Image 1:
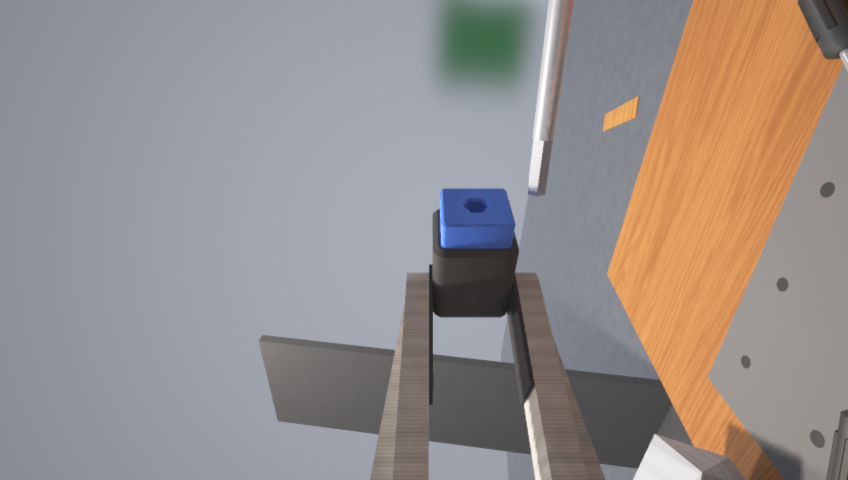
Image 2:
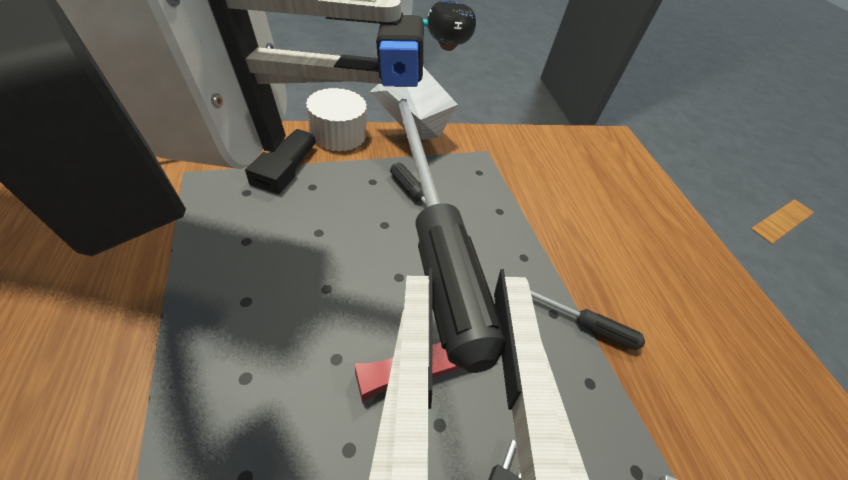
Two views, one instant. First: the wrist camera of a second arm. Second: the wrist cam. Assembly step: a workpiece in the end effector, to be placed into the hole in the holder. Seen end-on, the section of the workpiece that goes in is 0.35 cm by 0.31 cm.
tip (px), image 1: (535, 193)
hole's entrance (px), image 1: (476, 204)
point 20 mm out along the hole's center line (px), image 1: (486, 95)
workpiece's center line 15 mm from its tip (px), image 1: (547, 107)
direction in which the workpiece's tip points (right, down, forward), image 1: [0.01, 0.88, 0.47]
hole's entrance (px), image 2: (399, 68)
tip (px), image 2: (403, 102)
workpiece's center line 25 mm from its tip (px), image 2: (415, 145)
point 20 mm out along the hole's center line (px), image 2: (395, 101)
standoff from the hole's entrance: 1.8 mm
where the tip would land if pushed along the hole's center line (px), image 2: (403, 99)
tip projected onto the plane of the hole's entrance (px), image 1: (534, 201)
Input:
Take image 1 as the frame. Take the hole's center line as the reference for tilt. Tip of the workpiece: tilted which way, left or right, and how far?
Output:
3° to the right
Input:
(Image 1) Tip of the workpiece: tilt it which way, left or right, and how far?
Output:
3° to the left
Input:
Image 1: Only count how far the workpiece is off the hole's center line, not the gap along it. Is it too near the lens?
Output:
No
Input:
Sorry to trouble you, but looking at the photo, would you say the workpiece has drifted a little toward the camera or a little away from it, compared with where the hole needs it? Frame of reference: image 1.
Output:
away
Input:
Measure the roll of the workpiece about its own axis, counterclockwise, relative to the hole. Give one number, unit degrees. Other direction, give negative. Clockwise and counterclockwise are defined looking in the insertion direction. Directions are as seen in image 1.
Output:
19
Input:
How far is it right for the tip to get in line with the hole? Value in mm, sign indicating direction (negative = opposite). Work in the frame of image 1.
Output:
-10.4
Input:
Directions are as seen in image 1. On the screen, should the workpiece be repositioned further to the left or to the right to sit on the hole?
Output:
It should be repositioned further to the left.
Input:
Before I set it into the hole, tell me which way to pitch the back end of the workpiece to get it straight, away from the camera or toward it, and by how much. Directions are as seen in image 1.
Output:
Toward the camera by 11°
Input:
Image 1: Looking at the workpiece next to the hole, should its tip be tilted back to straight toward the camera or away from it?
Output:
Its tip should be tilted back away from the camera.
